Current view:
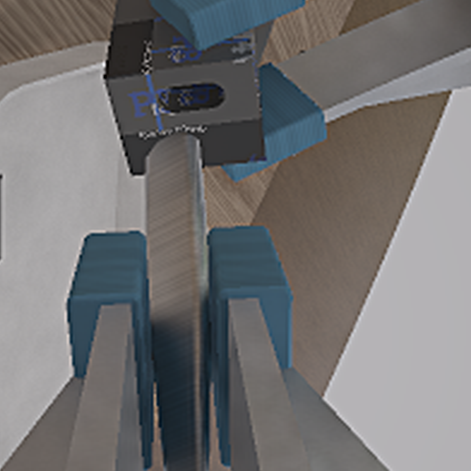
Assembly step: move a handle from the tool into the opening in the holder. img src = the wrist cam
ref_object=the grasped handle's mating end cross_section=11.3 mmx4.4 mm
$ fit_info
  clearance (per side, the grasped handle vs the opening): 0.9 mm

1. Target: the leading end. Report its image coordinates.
[171, 140]

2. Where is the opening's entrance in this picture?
[192, 97]

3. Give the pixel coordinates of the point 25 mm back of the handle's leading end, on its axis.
[175, 227]

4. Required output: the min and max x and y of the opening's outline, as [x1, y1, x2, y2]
[158, 82, 225, 112]

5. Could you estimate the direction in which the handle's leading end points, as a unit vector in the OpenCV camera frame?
[-0.02, -0.75, 0.66]

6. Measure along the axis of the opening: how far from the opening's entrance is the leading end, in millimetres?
10 mm

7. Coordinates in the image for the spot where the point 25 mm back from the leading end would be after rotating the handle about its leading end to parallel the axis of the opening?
[167, 232]

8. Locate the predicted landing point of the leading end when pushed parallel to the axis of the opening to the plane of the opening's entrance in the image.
[173, 109]

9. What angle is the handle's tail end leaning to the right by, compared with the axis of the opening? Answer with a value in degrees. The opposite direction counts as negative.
3

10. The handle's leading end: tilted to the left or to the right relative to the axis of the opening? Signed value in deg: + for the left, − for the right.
3

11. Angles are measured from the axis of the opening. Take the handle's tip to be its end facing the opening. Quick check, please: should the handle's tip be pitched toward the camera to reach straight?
Yes

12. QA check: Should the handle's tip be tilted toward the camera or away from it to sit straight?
The tip should be tilted 3° toward the camera.

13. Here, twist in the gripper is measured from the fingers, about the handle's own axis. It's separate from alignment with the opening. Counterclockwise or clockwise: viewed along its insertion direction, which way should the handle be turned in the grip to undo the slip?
It should be turned clockwise in the grip.

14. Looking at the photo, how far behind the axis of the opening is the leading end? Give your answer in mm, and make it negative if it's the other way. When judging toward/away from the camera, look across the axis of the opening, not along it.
3

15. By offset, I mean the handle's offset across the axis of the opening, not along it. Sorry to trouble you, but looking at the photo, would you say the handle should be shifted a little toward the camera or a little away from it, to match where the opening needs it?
toward

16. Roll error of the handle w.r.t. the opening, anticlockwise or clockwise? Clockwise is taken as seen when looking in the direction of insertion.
anticlockwise

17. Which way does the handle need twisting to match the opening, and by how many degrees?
Clockwise, 23°
